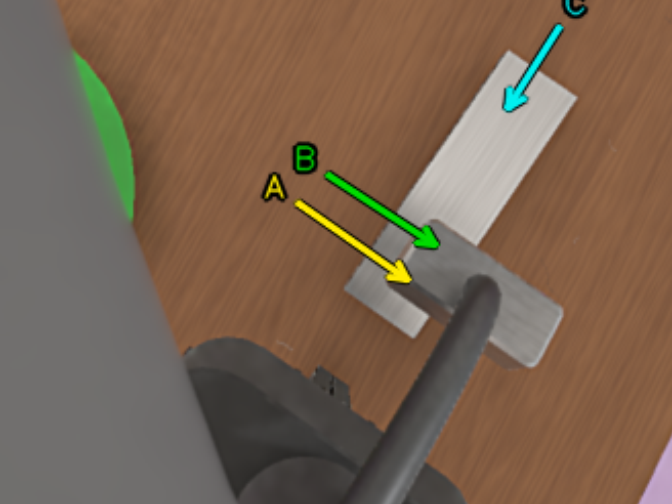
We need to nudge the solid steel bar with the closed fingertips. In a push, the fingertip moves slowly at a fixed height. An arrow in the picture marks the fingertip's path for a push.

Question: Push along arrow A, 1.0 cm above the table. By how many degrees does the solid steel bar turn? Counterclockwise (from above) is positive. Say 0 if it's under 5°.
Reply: 22
